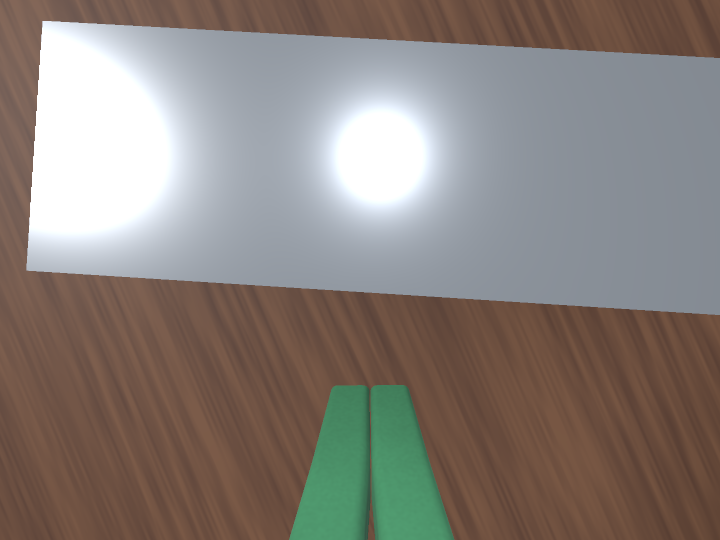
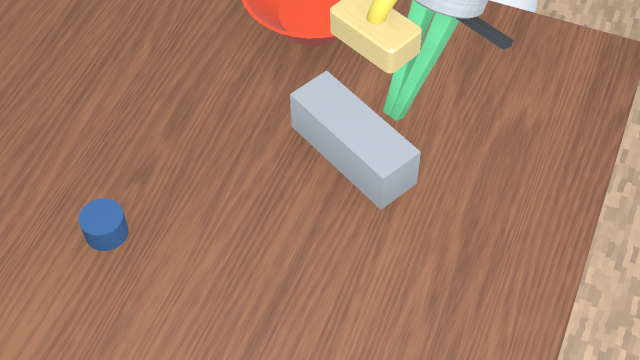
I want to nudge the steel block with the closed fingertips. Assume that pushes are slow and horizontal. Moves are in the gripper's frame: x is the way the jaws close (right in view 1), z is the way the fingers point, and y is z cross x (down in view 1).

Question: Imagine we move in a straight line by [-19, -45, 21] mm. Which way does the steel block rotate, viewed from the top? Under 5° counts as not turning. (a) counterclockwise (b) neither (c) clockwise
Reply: c
